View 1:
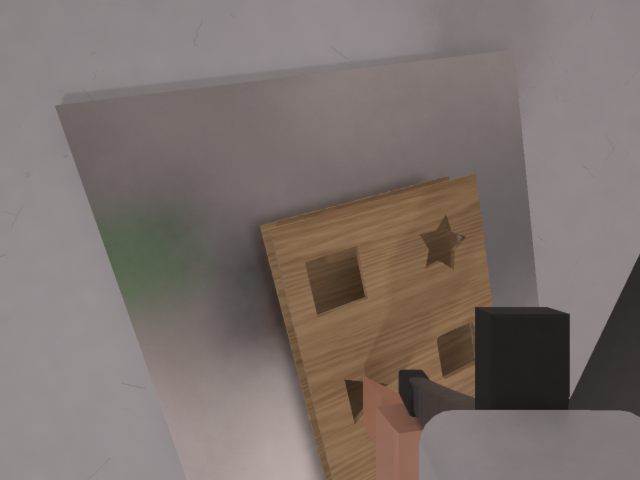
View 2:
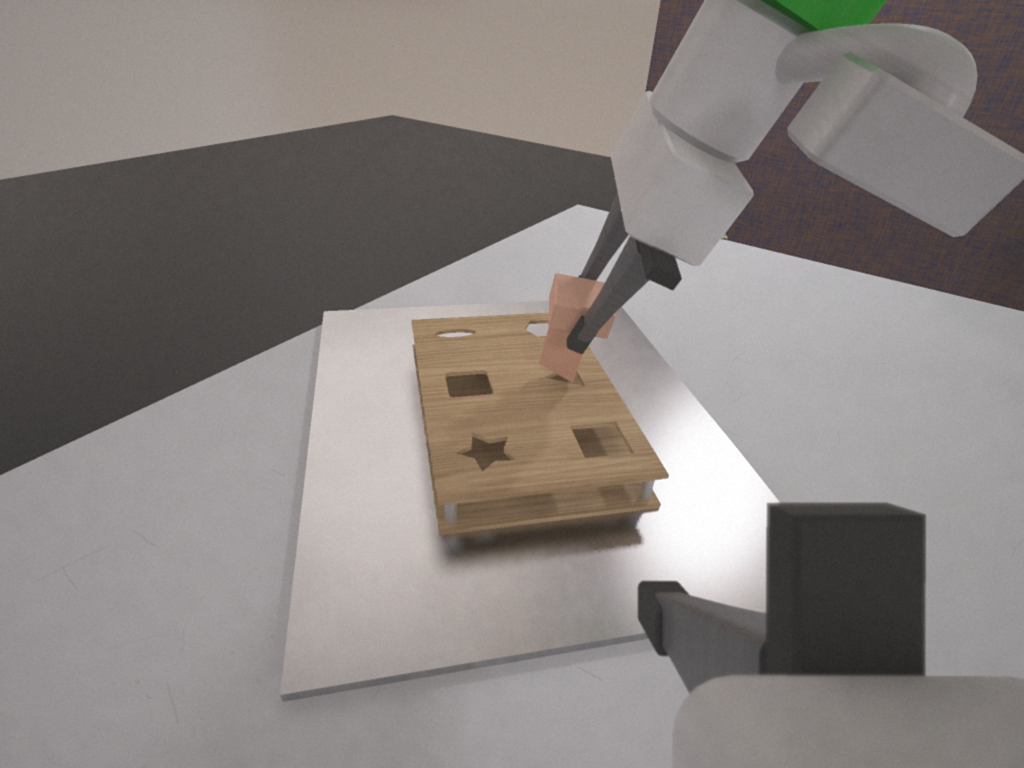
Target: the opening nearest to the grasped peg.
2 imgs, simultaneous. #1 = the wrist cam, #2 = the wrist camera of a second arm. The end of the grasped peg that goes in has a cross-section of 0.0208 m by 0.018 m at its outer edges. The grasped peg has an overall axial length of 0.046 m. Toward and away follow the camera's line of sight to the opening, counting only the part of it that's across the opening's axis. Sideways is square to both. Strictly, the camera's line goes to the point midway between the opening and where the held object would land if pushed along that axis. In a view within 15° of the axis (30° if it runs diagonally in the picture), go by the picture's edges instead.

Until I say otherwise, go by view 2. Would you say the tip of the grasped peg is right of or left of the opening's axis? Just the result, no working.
left

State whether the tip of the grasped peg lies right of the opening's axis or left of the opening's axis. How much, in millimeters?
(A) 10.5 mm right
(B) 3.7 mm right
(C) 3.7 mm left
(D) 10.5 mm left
C

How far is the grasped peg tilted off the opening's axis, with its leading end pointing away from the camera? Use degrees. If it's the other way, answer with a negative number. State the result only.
5

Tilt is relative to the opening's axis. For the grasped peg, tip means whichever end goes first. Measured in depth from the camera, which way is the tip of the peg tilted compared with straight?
Away from the camera

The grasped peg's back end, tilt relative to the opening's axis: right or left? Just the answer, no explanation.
right

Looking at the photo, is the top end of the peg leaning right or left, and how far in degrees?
Right, 8°

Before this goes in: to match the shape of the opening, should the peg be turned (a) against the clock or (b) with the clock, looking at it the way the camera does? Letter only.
a

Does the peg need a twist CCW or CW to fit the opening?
It needs a 15° twist CCW.
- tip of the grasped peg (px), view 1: (376, 399)
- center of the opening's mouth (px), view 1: (362, 396)
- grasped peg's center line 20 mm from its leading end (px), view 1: (399, 424)
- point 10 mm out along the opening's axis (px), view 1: (374, 409)
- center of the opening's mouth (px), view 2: (567, 375)
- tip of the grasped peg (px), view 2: (561, 367)
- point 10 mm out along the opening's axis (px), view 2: (569, 359)
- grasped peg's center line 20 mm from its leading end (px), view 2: (570, 337)
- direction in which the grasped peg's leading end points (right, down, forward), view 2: [-0.17, 0.74, 0.65]
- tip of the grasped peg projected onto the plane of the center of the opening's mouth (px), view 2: (560, 376)
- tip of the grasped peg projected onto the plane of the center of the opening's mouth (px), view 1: (370, 392)
